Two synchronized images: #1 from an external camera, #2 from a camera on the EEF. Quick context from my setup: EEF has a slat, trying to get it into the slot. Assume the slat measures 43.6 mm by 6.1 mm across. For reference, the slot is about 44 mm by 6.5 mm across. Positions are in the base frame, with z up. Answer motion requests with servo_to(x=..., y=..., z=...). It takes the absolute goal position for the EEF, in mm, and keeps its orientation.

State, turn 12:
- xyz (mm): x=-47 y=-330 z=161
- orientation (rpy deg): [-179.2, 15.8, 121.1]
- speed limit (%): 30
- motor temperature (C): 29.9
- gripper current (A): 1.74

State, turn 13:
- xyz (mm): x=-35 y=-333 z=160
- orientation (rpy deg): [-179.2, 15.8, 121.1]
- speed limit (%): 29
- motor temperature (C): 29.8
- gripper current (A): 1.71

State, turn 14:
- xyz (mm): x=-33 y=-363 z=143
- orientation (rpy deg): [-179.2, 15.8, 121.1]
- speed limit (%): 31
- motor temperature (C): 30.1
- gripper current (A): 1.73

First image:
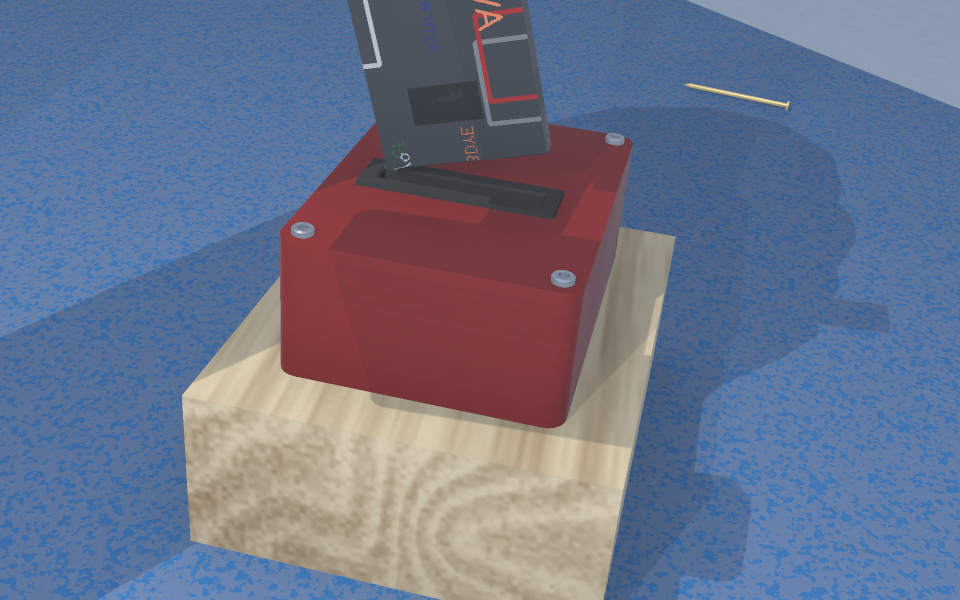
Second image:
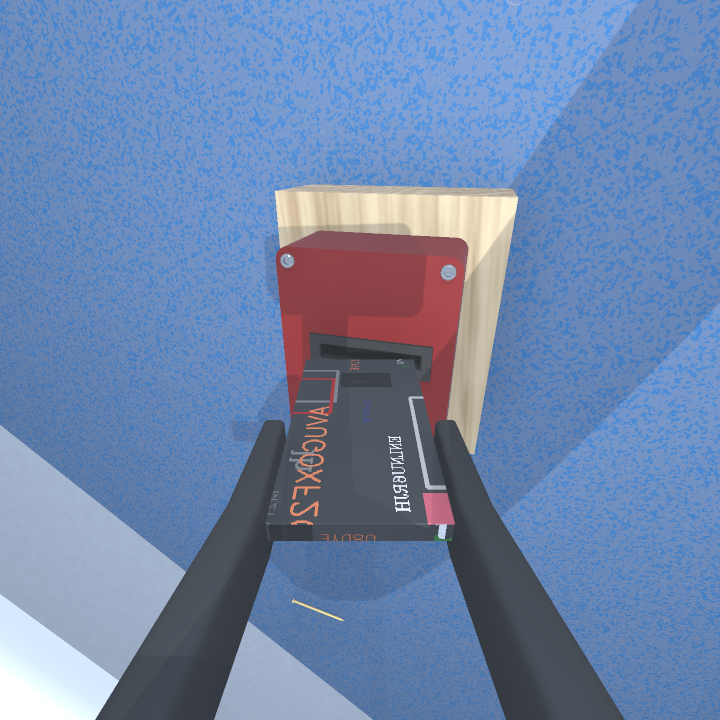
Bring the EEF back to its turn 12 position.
servo_to(x=-47, y=-330, z=161)

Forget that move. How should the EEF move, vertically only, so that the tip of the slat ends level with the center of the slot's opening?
servo_to(x=-33, y=-363, z=135)
